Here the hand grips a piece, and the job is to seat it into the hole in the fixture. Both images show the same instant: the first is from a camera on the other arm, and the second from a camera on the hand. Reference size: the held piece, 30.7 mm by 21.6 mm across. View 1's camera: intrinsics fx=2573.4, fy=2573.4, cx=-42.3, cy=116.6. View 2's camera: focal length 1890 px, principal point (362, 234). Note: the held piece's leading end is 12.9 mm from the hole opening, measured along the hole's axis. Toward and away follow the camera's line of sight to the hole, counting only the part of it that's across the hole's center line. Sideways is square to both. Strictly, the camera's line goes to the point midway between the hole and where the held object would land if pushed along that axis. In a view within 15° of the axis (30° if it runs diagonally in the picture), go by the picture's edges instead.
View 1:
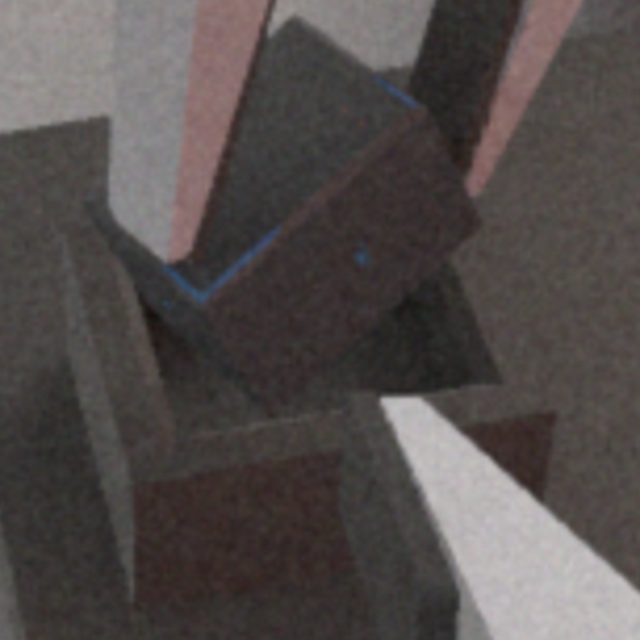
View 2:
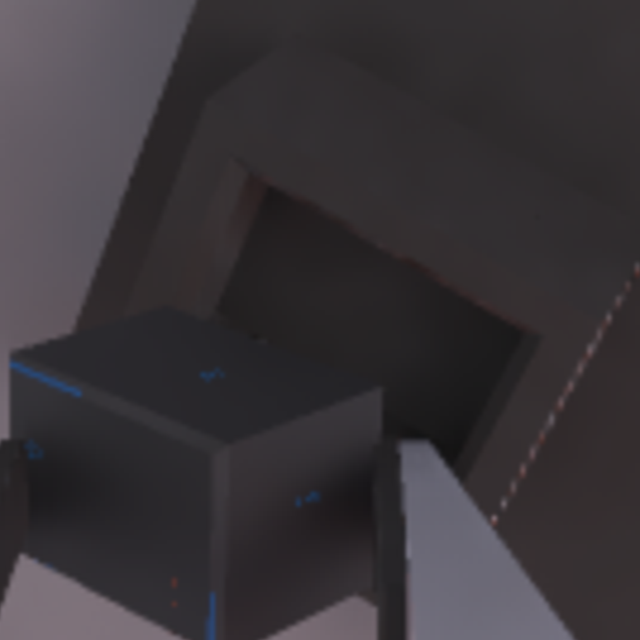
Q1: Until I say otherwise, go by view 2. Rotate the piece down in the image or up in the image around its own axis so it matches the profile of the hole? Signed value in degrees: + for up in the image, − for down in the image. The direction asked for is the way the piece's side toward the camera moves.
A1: -24
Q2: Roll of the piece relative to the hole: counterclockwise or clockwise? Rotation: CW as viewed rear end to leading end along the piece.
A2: Counterclockwise
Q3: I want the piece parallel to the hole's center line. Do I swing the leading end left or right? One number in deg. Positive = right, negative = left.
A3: -20
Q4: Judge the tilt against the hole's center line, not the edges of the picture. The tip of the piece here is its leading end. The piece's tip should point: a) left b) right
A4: a
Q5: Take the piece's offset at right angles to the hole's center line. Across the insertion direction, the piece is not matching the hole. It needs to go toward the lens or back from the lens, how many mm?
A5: Toward the lens, 4.9 mm.
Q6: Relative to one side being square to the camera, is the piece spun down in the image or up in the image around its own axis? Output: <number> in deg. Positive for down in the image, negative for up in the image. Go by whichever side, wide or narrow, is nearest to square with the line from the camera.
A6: 32
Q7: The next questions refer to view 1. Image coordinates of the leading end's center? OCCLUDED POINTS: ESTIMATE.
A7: (317, 272)
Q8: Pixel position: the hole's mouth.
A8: (299, 314)
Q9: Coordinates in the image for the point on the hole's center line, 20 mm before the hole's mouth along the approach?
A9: (306, 194)
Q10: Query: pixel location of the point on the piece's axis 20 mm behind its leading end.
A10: (256, 168)
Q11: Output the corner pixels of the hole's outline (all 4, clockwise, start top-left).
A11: (128, 259), (413, 210), (480, 373), (178, 426)
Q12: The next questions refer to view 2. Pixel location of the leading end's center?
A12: (272, 438)
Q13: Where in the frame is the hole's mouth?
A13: (336, 347)
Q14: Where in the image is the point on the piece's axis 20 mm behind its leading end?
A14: (127, 494)
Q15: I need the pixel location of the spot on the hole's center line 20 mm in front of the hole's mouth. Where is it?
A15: (259, 434)
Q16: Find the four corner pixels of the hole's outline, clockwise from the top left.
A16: (240, 178), (519, 340), (428, 510), (168, 355)
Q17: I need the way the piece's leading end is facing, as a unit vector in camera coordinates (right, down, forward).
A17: [0.66, -0.19, 0.73]
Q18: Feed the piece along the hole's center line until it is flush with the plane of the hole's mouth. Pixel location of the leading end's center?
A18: (320, 383)
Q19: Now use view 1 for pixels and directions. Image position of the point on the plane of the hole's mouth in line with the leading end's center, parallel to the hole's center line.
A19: (313, 348)
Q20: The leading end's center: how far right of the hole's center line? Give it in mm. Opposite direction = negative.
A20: 1.7
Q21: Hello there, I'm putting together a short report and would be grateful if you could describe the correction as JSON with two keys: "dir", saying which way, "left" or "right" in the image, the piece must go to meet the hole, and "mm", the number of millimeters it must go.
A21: {"dir": "left", "mm": 1.7}
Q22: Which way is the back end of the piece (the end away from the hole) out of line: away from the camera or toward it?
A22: Toward it
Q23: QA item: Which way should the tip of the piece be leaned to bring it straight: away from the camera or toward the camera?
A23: The tip should be leaned 8° toward the camera.
